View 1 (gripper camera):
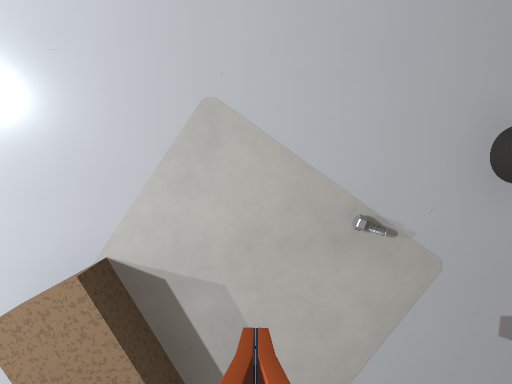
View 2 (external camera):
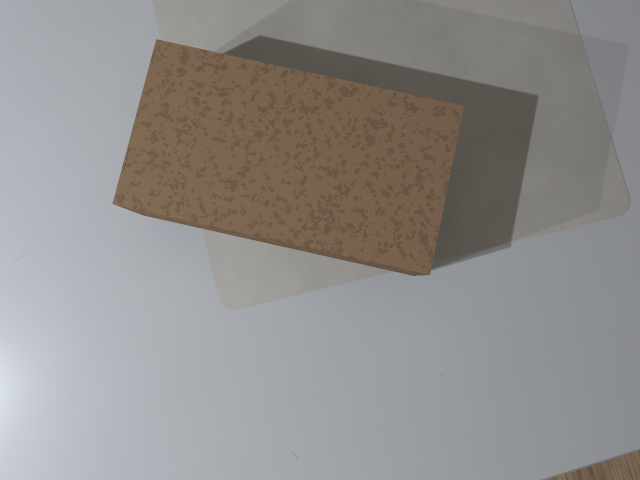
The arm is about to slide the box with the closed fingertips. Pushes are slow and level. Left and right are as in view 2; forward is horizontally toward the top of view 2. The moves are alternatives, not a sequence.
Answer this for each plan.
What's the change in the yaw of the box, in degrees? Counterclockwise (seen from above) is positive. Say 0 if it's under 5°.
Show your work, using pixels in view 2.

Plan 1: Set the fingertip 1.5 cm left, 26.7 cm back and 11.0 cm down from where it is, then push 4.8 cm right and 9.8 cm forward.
Center of mass: [292, 164]
Path: [278, 324] to [363, 150]
Looking along the push, its line passes 3.4 cm right of the center of mass.
Pushing on the right turns it counterclockwise.
Answer: 36

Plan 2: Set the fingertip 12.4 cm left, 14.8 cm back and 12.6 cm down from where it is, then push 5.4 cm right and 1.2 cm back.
Center of mass: [292, 164]
Path: [101, 122] to [190, 142]
Looking along the push, its line passes 0.1 cm left of the center of mass.
That leaves almost no lever to turn it.
Answer: 0

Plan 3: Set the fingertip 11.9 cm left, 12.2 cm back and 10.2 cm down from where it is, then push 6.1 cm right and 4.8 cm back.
Center of mass: [292, 164]
Path: [92, 63] to [200, 146]
Looking along the push, its line passes 2.6 cm right of the center of mass.
Pushing on the right turns it counterclockwise.
Answer: 8

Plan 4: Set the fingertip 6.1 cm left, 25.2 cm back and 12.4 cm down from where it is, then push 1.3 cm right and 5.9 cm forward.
Center of mass: [292, 164]
Path: [202, 295] to [227, 195]
Looking along the push, its line passes 3.4 cm left of the center of mass.
Pushing on the left turns it clockwise.
Answer: -16

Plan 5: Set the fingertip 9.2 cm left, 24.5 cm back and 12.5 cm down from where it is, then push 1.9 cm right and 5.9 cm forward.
Center of mass: [292, 164]
Path: [150, 284] to [185, 184]
Looking along the push, its line passes 5.7 cm left of the center of mass.
Pushing on the left turns it clockwise.
Answer: -16

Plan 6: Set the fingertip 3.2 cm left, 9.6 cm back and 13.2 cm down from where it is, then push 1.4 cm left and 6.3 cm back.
Center of mass: [292, 164]
Path: [256, 46] to [232, 143]
Looking along the push, its line passes 4.1 cm right of the center of mass.
Pushing on the right turns it counterclockwise.
Answer: 26

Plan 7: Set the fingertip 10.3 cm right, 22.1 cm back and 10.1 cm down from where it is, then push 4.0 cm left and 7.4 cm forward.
Center of mass: [292, 164]
Path: [497, 239] to [420, 106]
Looking along the push, its line passes 7.7 cm right of the center of mass.
Pushing on the right turns it counterclockwise.
Answer: 21
